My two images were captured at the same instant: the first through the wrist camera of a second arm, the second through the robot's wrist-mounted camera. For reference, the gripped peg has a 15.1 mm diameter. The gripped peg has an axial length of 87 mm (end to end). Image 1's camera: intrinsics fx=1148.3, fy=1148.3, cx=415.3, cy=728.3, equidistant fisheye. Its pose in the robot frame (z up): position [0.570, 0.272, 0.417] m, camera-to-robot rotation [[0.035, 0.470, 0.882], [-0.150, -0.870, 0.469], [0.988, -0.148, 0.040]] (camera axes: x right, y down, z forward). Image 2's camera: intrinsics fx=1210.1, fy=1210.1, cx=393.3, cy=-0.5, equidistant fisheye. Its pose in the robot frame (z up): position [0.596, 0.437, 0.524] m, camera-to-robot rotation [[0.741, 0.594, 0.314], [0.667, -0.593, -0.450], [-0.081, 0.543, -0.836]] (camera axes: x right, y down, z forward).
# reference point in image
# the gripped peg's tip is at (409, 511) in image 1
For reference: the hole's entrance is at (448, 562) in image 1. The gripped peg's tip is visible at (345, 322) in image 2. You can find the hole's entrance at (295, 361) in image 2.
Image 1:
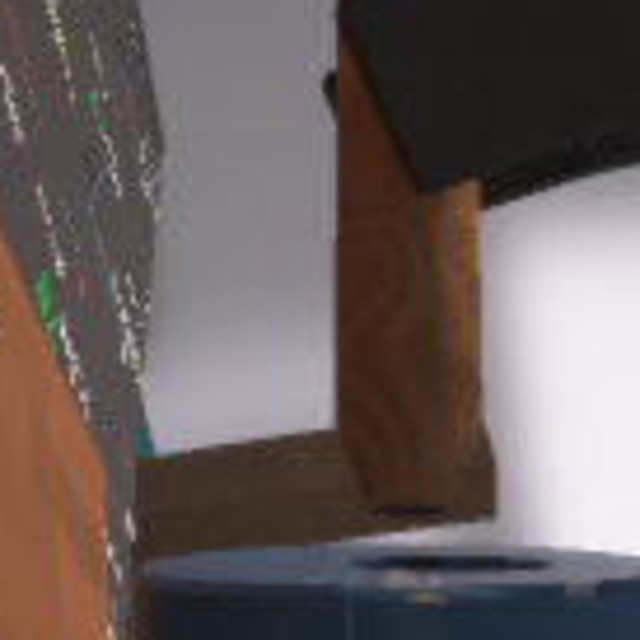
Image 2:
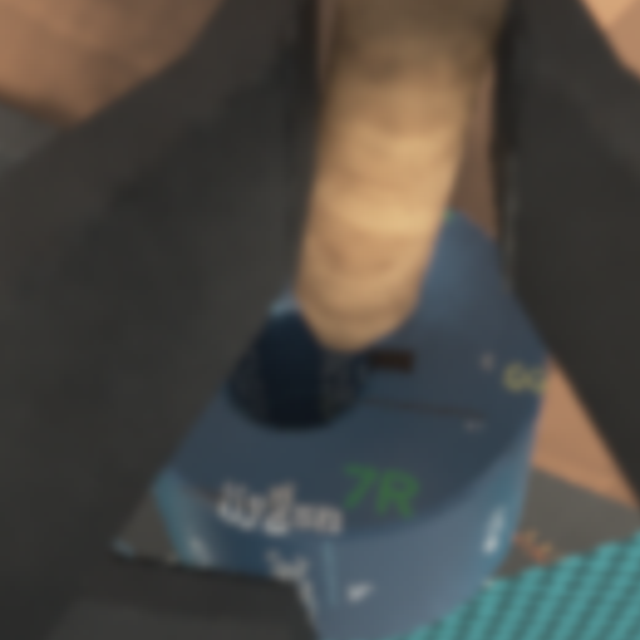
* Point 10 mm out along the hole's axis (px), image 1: (448, 459)
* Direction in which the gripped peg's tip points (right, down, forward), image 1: [0.01, 1.00, 0.07]
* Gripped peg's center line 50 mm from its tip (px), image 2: (414, 28)
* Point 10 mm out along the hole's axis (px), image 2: (290, 317)
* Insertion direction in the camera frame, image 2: [0.00, 0.76, 0.65]
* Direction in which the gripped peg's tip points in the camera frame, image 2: [-0.16, 0.74, 0.66]
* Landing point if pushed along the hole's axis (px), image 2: (346, 343)
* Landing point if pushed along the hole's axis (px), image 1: (409, 558)
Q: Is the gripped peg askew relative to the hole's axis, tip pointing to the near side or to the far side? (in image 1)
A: Near side
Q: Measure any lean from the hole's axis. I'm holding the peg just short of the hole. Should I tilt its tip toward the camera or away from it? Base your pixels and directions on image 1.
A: Away from the camera.
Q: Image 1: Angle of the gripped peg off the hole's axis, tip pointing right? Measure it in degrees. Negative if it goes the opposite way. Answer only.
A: +0.7
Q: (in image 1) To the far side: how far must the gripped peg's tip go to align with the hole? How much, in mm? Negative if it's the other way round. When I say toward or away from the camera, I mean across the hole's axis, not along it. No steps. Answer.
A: -5.7
